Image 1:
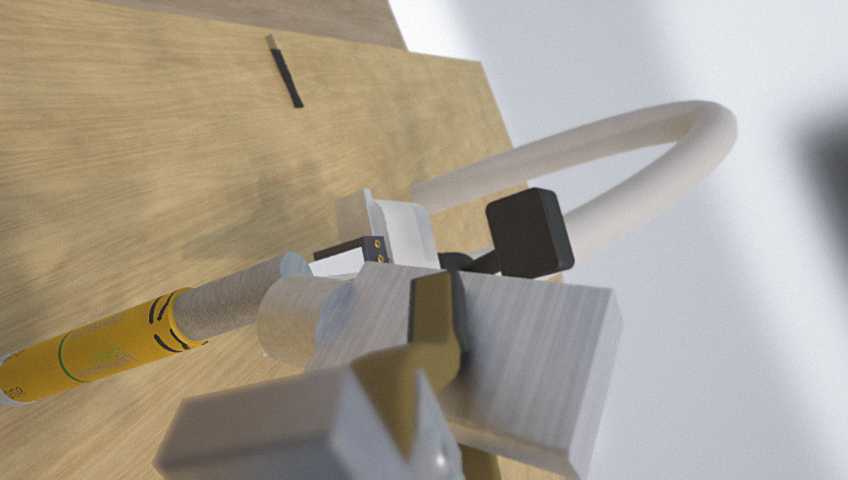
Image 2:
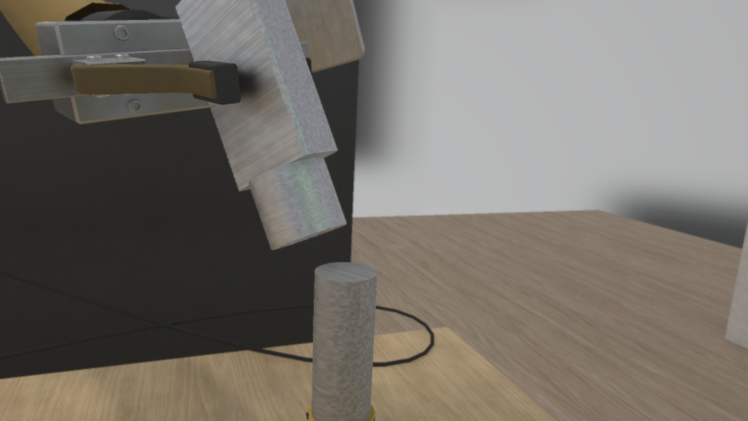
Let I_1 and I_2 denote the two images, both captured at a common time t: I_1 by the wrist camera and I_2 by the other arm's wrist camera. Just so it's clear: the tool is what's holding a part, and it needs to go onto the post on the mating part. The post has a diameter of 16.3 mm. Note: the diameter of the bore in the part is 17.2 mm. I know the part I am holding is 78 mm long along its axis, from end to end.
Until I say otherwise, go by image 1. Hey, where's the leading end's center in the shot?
(291, 317)
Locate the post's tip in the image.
(298, 278)
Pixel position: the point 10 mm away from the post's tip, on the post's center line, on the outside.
(327, 268)
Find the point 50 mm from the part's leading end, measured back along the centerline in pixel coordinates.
(460, 352)
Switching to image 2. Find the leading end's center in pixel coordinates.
(309, 237)
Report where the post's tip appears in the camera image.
(346, 271)
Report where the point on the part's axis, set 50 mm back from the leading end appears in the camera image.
(252, 73)
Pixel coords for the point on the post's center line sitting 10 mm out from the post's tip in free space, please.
(347, 234)
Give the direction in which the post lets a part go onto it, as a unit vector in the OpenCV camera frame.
[-0.05, 0.98, 0.20]
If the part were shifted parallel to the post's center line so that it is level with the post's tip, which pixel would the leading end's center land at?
(309, 253)
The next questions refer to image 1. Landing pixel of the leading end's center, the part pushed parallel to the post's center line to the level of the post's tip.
(276, 322)
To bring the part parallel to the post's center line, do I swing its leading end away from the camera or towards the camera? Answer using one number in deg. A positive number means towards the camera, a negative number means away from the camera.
17
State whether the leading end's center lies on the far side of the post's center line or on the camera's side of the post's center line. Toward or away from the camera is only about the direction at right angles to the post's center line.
camera's side
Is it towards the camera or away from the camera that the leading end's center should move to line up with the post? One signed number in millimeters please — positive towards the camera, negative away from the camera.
-16
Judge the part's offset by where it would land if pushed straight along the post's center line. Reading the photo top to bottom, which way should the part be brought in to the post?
Toward the top
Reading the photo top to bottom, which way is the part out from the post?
Toward the bottom
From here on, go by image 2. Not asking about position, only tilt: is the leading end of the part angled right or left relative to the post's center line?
right
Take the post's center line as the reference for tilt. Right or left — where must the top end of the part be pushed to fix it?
It must be pushed to the right.
